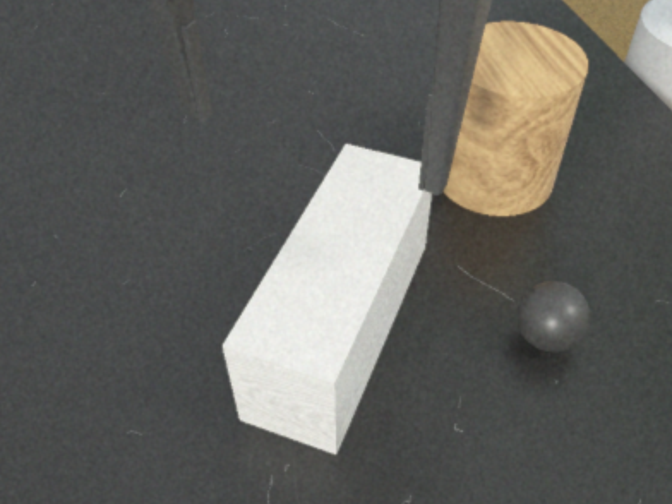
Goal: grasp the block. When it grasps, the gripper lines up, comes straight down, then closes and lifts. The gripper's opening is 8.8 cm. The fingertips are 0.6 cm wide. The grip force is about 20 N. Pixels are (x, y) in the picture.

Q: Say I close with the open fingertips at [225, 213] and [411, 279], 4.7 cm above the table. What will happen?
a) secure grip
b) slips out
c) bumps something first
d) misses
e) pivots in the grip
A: a
